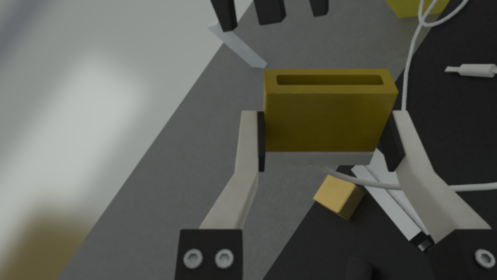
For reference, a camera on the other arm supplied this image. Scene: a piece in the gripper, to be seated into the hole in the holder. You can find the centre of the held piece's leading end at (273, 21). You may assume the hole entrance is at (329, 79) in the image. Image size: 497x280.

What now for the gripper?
Tilt the piece's rear end 17 deg right and 13 deg toward the camera, pivoting on its leading end. Twist it 18 deg counterclockwise, as seen from its rear end. Move the piece 19.6 mm right and 4.5 mm away from the camera. Then slide it straight in.

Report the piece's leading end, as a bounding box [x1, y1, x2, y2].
[222, 10, 329, 32]

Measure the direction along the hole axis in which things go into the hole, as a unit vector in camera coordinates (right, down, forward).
[0.00, 0.68, 0.73]

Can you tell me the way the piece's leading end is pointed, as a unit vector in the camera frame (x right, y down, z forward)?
[0.25, 0.83, 0.50]

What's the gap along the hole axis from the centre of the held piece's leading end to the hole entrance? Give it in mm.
21.5 mm

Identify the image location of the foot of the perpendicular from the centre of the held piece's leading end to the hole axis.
(342, 20)

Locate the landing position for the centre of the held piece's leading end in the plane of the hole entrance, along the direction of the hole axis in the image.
(269, 81)

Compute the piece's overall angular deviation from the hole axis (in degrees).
21 deg

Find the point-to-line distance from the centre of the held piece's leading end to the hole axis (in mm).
20.1 mm
